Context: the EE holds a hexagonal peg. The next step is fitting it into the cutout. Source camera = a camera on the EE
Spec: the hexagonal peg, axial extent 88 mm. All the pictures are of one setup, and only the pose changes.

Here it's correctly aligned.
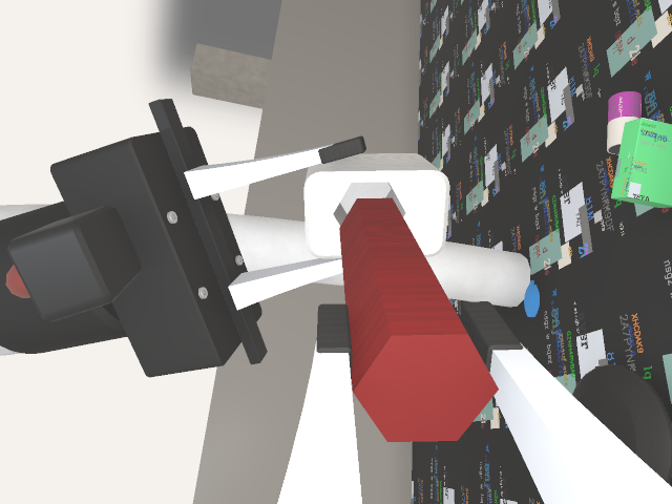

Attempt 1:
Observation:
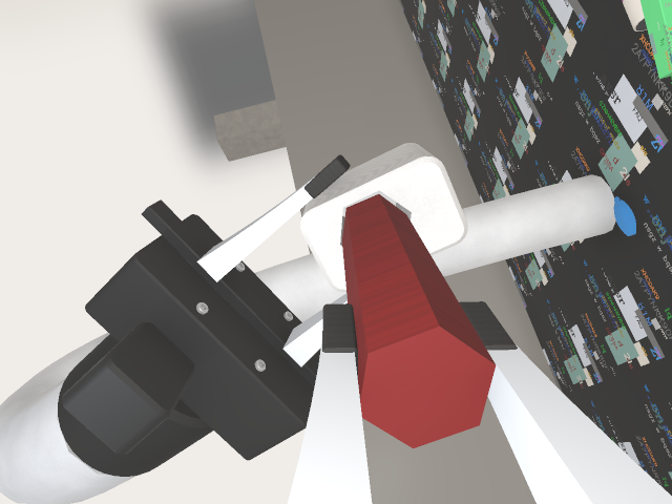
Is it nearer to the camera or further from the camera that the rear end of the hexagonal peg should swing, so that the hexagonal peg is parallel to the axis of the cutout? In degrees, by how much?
Nearer, 1°
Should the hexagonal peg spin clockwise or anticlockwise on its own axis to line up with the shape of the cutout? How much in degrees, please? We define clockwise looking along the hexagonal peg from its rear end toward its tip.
Anticlockwise, 2°
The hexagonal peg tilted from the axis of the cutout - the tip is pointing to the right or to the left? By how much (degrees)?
Left, 2°
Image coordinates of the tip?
(373, 227)
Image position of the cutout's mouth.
(375, 228)
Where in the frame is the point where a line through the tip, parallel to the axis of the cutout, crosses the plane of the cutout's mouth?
(373, 223)
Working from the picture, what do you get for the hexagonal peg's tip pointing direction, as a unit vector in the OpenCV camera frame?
[-0.01, -0.35, 0.94]
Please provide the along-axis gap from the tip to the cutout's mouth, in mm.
5.0 mm

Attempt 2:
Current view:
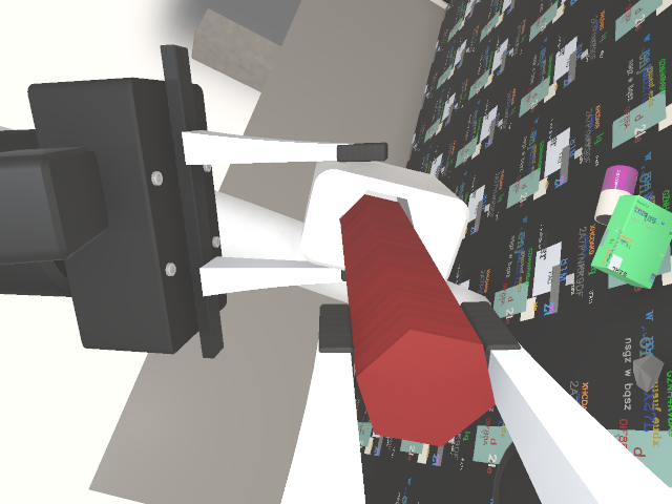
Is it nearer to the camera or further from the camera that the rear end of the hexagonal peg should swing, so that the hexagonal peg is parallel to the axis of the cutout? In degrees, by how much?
0°
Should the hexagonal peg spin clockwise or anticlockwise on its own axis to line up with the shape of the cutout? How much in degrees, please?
0°
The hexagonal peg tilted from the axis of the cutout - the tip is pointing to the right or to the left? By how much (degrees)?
0°
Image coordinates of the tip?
(373, 226)
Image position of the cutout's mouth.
(377, 227)
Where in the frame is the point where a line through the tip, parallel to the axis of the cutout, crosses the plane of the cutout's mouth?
(373, 226)
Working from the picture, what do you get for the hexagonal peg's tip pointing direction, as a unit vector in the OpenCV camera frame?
[-0.02, -0.35, 0.94]
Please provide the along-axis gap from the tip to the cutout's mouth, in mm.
0.2 mm

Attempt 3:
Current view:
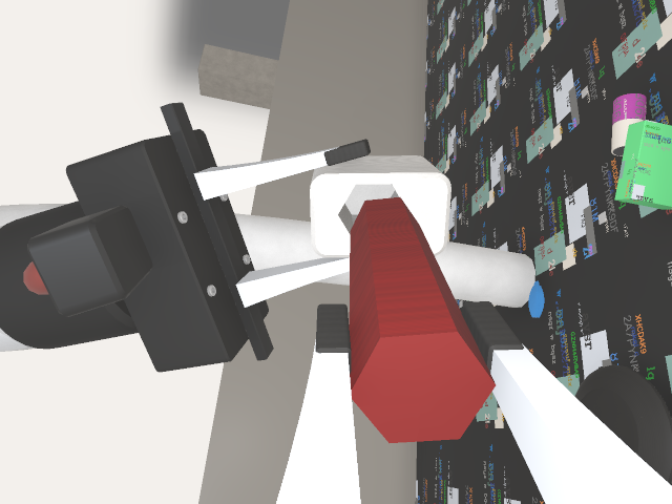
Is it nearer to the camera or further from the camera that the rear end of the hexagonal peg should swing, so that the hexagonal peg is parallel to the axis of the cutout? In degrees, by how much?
Further, 1°
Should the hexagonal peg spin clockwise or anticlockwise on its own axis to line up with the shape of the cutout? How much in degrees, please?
Clockwise, 5°
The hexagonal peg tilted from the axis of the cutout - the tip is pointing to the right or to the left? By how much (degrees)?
Right, 2°
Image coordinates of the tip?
(384, 228)
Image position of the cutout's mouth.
(373, 214)
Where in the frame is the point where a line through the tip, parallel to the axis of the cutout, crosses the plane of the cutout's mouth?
(378, 210)
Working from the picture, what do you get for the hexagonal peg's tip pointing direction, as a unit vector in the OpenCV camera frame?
[0.03, -0.35, 0.94]
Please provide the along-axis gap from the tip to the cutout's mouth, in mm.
23.1 mm

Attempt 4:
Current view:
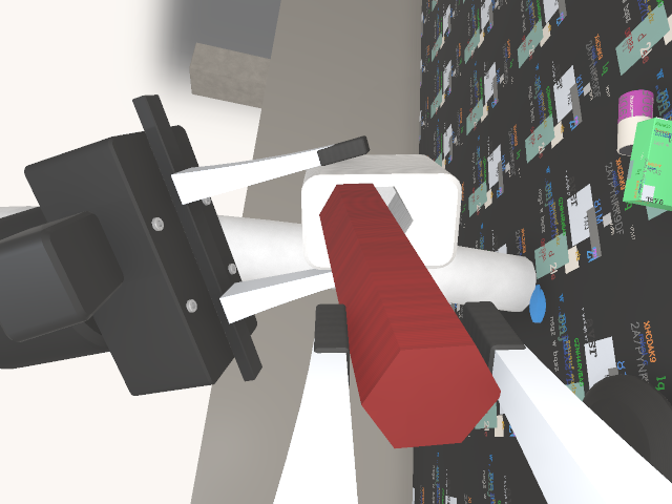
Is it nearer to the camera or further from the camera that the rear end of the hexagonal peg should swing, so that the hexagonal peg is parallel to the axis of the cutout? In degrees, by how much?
Nearer, 6°
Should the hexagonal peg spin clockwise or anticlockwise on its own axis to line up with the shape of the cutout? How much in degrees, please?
0°
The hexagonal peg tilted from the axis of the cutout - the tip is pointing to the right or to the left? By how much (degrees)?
Left, 4°
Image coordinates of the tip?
(354, 213)
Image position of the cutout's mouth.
(373, 221)
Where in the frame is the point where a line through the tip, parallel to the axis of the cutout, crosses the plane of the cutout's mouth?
(353, 211)
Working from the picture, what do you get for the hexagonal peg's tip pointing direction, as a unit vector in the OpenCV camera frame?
[-0.11, -0.42, 0.90]
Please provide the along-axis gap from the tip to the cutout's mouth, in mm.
2.1 mm

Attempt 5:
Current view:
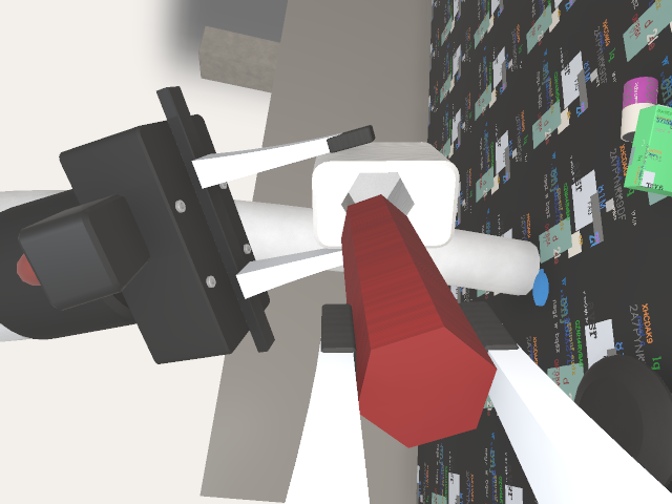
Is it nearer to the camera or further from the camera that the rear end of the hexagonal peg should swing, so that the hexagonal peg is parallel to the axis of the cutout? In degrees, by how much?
Further, 1°
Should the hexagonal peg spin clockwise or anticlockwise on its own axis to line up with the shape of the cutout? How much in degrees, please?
Clockwise, 19°
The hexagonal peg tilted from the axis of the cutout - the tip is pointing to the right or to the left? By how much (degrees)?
Left, 2°
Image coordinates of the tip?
(373, 227)
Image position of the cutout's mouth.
(377, 204)
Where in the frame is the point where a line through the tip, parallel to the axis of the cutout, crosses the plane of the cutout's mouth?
(370, 212)
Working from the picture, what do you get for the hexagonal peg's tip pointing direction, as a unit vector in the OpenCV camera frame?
[-0.01, -0.35, 0.94]
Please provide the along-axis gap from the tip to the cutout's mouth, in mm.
18.0 mm

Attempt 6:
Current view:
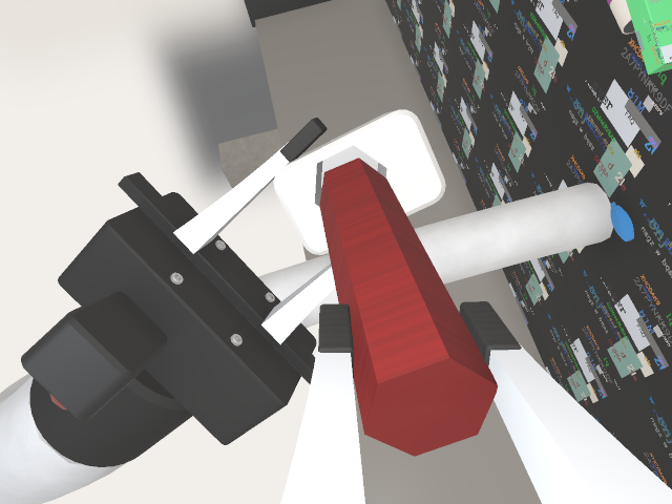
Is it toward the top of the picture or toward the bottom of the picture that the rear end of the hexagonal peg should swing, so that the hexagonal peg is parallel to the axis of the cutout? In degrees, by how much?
Up, 15°
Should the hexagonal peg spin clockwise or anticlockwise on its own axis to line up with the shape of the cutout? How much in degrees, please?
Anticlockwise, 4°
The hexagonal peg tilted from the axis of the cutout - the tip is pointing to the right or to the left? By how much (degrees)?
Left, 8°
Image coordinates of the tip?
(352, 192)
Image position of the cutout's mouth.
(350, 186)
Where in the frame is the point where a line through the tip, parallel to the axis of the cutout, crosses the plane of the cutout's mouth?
(352, 189)
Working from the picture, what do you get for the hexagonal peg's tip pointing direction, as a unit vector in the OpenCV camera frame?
[-0.11, -0.52, 0.85]
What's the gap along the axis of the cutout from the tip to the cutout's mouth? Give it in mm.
Hard to tell when looking along the axis: probably 5 to 22 mm. A side view would help.

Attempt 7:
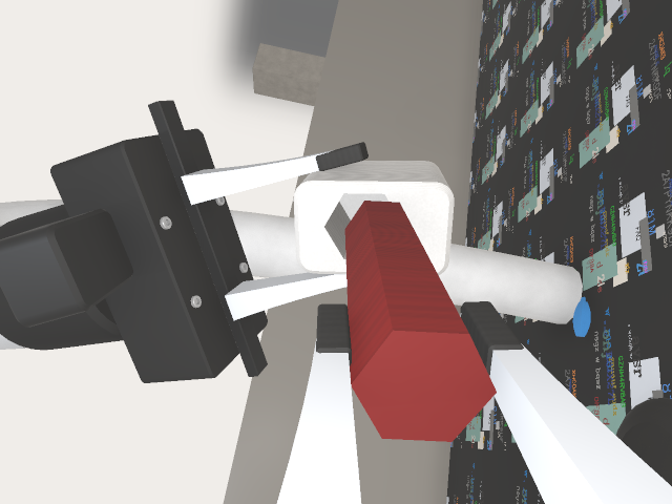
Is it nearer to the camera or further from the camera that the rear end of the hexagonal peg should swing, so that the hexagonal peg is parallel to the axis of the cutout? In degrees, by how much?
Further, 2°
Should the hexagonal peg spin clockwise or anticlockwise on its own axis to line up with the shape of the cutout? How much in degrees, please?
Anticlockwise, 3°
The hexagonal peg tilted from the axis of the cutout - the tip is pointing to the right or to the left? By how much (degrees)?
Left, 6°
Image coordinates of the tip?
(379, 230)
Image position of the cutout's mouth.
(363, 227)
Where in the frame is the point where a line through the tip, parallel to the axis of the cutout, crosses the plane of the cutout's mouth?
(379, 229)
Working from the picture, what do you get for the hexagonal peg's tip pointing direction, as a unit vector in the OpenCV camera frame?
[0.01, -0.33, 0.94]
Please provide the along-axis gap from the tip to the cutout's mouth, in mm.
1.3 mm
